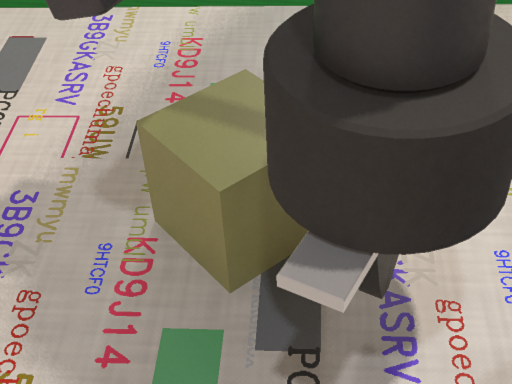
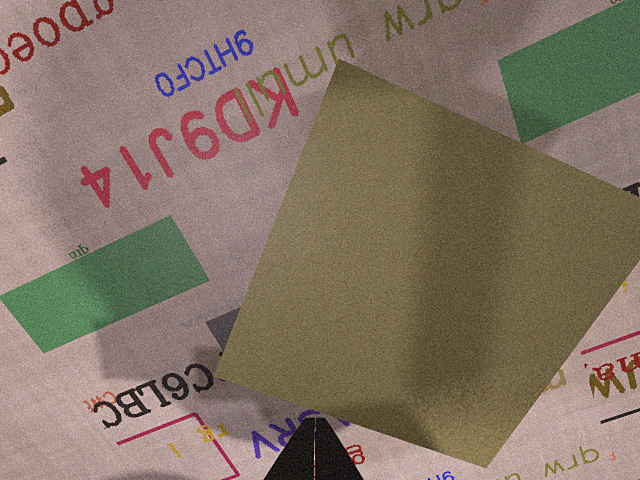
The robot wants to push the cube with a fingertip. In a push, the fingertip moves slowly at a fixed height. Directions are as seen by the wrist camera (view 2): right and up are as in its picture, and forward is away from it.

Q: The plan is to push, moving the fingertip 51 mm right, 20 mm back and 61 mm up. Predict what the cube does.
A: It slides, and turns counterclockwise by about 40° (seen from above).

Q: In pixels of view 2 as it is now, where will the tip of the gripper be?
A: [481, 261]
